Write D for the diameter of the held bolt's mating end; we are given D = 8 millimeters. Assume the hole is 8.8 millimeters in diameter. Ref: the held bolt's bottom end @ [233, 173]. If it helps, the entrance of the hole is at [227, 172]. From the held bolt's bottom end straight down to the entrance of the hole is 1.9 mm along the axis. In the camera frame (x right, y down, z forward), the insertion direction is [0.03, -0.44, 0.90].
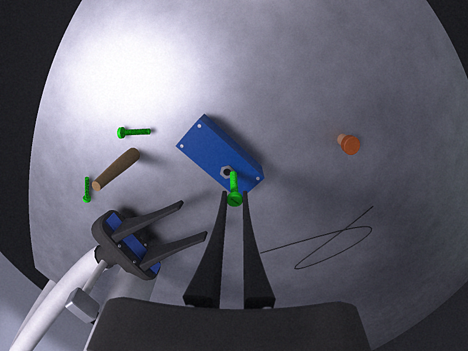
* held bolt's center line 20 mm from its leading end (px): [234, 184]
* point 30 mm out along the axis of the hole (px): [225, 184]
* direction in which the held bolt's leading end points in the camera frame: [-0.03, -0.59, 0.81]
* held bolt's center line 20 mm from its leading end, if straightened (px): [232, 182]
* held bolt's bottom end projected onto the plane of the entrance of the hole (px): [233, 173]
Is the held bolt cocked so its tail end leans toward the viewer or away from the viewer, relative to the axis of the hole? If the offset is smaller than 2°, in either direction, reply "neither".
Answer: away
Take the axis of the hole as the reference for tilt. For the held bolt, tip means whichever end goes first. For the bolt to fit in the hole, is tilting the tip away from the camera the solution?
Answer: Yes
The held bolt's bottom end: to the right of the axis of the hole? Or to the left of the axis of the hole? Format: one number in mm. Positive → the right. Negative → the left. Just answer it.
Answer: +7.1
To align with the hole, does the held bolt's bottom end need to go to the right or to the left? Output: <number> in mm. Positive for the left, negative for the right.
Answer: +7.1
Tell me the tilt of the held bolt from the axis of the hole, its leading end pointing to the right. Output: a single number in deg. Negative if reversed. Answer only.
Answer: -4
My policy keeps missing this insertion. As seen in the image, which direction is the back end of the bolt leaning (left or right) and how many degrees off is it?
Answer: Right, 4 degrees
